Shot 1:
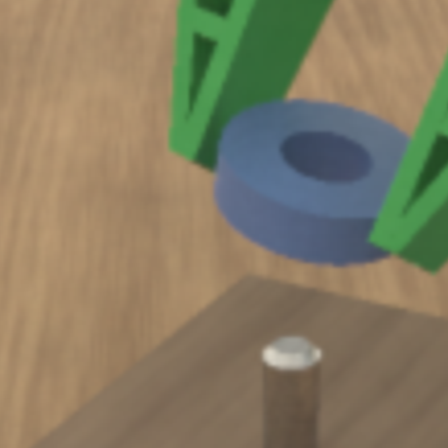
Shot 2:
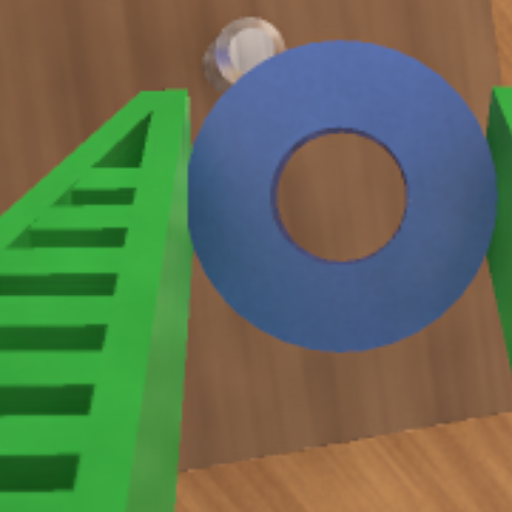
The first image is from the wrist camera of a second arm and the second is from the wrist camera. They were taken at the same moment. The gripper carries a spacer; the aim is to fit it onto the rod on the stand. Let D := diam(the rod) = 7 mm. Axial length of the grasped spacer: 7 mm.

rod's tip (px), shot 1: (291, 345)
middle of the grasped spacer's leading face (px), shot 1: (316, 205)
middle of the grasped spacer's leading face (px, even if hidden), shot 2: (341, 197)
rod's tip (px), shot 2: (252, 51)
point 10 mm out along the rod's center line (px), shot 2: (267, 40)
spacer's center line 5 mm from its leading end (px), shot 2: (339, 196)
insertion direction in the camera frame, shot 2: [-0.14, -0.03, 0.99]
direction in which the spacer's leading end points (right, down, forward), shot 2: [0.10, 0.01, 0.99]
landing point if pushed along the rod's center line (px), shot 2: (316, 193)
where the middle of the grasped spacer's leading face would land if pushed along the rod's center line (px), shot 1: (314, 290)

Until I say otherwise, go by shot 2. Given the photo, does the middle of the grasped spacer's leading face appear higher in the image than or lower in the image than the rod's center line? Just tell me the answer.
lower

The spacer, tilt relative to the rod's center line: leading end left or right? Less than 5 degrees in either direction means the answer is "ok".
right

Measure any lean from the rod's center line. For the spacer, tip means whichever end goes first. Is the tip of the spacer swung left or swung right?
It's swung right.

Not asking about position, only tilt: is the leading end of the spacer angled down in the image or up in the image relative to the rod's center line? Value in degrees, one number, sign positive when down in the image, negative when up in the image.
2

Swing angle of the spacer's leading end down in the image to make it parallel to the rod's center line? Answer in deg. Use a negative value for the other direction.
-2

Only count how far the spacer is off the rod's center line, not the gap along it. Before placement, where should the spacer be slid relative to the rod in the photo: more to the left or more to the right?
It should be slid more to the left.

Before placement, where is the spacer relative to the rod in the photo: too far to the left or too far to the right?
It's too far to the right.

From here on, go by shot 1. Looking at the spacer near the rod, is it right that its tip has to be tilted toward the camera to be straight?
Yes
